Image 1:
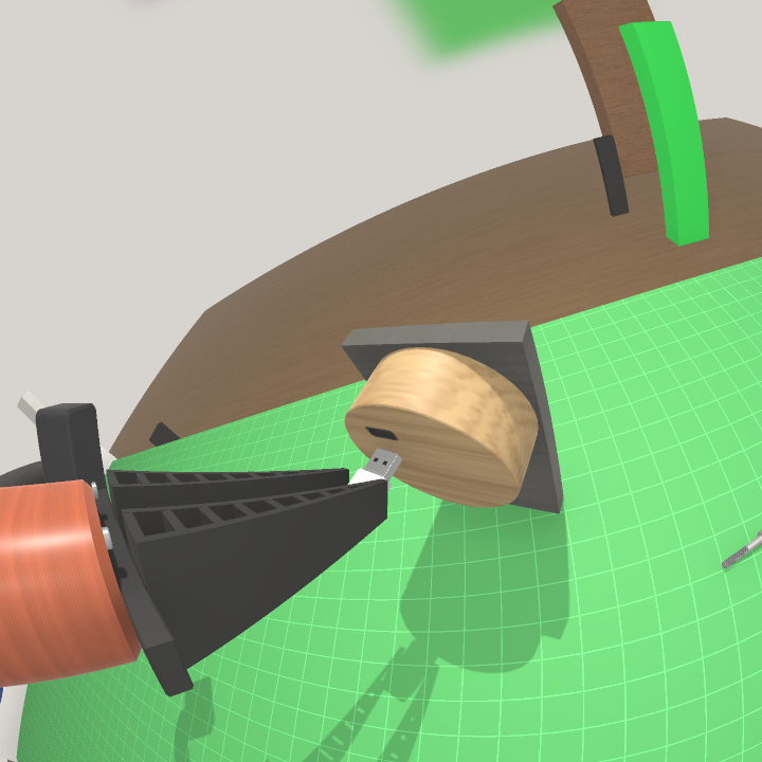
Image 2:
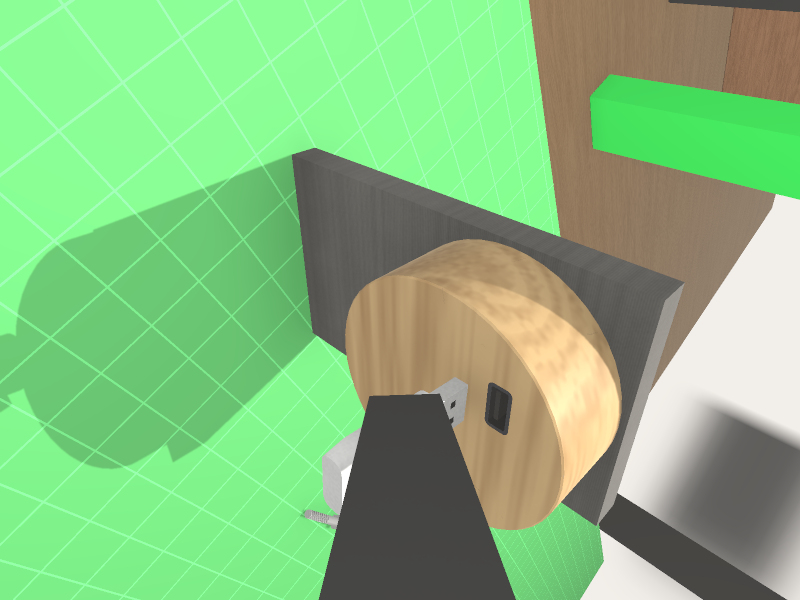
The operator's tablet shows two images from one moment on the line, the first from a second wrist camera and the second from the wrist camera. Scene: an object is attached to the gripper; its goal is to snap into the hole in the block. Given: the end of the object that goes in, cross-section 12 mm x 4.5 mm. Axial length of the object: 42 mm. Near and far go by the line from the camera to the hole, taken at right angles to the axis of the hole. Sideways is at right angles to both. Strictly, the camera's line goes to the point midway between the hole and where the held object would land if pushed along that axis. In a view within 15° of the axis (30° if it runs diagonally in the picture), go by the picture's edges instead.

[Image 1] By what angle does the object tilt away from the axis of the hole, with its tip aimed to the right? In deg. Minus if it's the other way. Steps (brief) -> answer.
Tip at (390, 453)
10 mm back along its center line: (377, 472)
If it were straight, that would be at (379, 473)
The difference has a component of 1.5 px to the left
At about 2.43 px/mm, that's 1.5 / 2.43 = 0.6 mm
Its rear end leans asin(0.6 / 10) = 3° that way, so its tip points to the right
Answer: 3
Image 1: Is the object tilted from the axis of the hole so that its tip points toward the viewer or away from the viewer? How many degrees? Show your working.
If it were straight, the object would be seen about 70° from end-on
It's seen about 74° from end-on
Its rear end leans 74 - 70 = 4° away from the viewer, so its tip points toward the viewer
Answer: 4° toward
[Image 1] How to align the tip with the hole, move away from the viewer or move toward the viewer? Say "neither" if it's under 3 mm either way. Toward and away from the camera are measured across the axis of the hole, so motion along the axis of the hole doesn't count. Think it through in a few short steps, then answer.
Image 1: tip at (390, 453), hole at (381, 433)
Image 2: tip at (459, 398), hole at (498, 409)
Let g be the gap along the axis, d the offset away from image 1's camera, and s the offset to the right in image 1
s ≈ 7.0 mm
In image 1 it looks 5.5 mm out along the axis: 0.93 g + 0.37 d - 0.01 s = 5.5
In image 2 it looks -8.2 mm across the axis (down is positive): -0.97 d - 0.22 s = -8.2
Solving: g = 3.3 mm, d = 6.9 mm
Answer: Toward
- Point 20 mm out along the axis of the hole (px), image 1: (357, 474)
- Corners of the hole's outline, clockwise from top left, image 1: (367, 427), (390, 432), (396, 439), (373, 434)
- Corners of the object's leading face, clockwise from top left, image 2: (455, 376), (468, 384), (464, 420), (451, 412)
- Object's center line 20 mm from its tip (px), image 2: (405, 435)
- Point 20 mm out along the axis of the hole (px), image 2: (445, 453)
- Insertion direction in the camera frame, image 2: [0.71, -0.40, 0.59]
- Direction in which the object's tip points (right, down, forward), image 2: [0.70, -0.32, 0.63]
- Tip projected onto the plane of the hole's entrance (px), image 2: (467, 392)
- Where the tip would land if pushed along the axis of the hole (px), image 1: (393, 446)
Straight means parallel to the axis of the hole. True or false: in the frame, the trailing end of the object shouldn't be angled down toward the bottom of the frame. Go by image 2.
False
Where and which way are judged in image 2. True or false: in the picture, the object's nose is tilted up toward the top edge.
False
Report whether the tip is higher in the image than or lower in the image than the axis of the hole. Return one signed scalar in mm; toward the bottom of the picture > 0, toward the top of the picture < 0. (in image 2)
-8.0
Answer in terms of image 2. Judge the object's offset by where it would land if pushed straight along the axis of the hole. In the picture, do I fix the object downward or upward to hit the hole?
Fix it downward in the picture.
